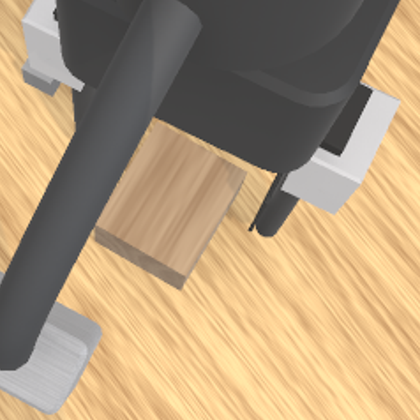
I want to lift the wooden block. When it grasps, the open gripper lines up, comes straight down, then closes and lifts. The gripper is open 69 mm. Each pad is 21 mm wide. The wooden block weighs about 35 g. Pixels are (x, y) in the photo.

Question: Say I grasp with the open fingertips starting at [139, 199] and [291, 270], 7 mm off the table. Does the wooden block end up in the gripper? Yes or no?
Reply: No
